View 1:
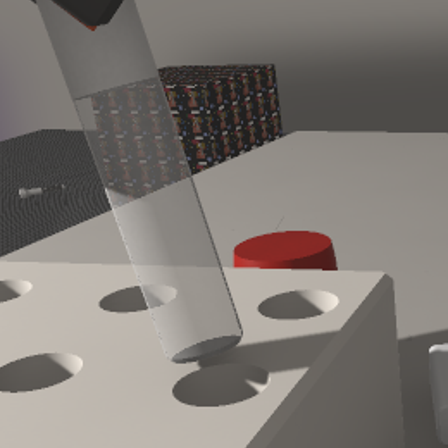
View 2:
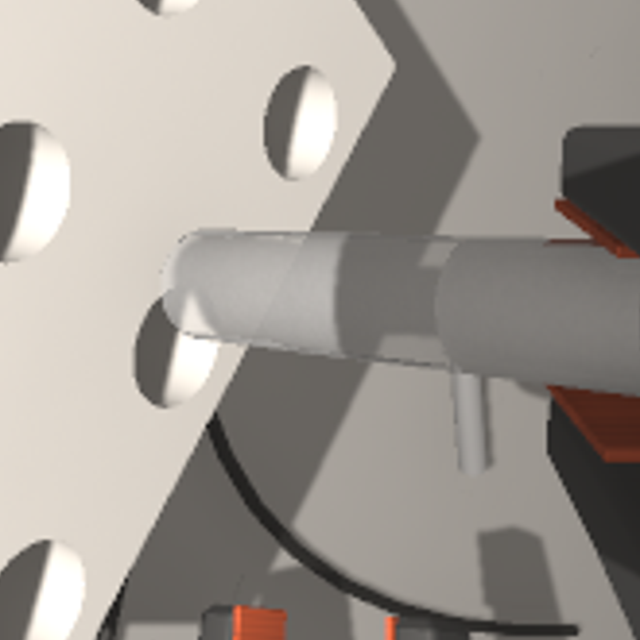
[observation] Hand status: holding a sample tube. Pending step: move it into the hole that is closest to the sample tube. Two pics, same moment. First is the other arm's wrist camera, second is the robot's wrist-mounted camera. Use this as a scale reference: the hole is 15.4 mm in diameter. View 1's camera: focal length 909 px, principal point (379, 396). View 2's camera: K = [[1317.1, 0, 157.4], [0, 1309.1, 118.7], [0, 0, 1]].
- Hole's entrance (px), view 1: (221, 384)
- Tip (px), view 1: (206, 349)
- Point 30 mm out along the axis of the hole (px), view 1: (190, 196)
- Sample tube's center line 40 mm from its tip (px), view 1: (120, 101)
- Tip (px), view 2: (198, 283)
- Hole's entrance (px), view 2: (177, 346)
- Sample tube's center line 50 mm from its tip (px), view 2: (552, 311)
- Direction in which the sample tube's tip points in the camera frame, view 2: [-0.62, 0.05, 0.79]
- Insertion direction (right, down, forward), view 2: [-0.72, -0.12, 0.69]
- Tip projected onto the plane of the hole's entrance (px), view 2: (181, 279)
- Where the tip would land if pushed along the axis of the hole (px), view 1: (209, 364)
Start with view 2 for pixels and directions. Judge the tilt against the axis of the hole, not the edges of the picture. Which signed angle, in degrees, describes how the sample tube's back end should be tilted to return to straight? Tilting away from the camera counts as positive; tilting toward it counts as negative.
+10°
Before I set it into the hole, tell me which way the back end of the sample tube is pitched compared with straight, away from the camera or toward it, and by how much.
Toward the camera by 10°
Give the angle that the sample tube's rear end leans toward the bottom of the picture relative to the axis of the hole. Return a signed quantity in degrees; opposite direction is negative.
-7
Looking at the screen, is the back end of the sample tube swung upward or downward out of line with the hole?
upward
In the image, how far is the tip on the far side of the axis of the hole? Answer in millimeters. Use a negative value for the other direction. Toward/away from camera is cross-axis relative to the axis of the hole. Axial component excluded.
-2.9
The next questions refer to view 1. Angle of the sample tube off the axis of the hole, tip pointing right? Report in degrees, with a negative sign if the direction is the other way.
+9
